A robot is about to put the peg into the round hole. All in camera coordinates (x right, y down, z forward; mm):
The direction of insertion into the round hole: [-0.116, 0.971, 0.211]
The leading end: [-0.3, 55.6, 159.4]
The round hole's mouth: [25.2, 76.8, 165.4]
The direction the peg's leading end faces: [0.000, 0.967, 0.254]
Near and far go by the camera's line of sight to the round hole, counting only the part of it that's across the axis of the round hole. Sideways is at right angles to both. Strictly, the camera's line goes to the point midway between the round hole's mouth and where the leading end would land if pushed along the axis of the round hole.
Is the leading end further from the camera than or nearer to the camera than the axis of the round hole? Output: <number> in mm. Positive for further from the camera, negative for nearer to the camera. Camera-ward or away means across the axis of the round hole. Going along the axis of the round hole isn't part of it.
-5.9
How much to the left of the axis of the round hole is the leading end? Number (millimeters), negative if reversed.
+27.3
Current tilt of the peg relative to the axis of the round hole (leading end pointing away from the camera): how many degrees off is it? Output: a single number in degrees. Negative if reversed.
+4
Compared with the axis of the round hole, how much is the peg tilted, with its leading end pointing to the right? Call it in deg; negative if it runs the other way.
+6
